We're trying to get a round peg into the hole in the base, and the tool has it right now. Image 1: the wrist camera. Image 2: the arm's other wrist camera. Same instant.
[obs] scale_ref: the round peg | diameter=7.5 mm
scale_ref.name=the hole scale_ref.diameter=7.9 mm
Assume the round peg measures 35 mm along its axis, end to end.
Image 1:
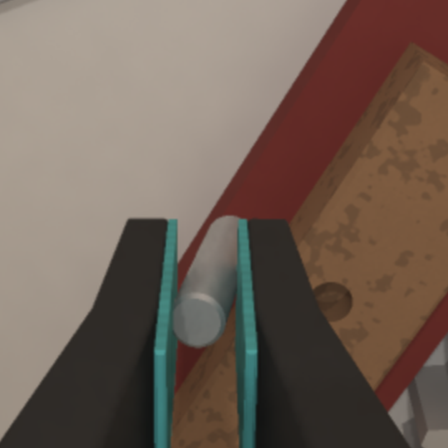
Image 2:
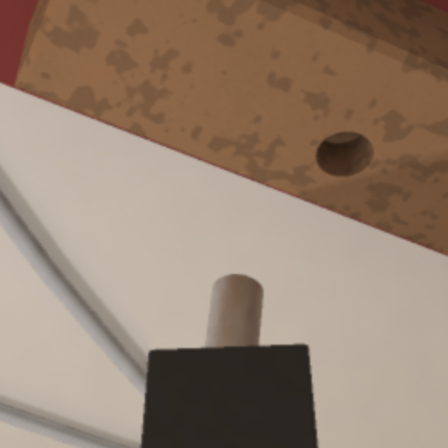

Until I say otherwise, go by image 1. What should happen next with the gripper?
Tilt the round peg's rear end 5° right and 6° farther from the camera, pivoting on its tip. Shift the round peg 16.7 mm right and 16.3 mm farther from the camera. Then slide it straight in.
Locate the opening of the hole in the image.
(330, 302)
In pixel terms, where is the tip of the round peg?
(230, 236)
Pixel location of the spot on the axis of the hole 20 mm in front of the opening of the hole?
(337, 361)
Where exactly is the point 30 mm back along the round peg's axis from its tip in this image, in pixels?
(202, 306)
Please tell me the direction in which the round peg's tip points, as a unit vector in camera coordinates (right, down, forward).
[0.08, -0.21, 0.98]
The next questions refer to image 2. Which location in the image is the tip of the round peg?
(238, 287)
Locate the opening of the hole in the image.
(344, 154)
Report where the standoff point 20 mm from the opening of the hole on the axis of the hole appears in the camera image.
(356, 256)
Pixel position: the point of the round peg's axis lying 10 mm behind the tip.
(232, 343)
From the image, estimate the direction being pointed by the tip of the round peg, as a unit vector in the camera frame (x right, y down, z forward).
[0.12, -0.79, 0.60]
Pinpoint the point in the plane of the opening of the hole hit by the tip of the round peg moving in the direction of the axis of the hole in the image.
(237, 250)
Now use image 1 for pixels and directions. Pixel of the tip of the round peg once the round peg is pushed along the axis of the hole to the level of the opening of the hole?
(232, 218)
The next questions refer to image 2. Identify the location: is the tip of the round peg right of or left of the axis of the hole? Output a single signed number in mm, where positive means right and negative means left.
-16.0
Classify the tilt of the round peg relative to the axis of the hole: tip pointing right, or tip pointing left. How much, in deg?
right, 6°
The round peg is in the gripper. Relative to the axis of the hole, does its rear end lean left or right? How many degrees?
left, 6°
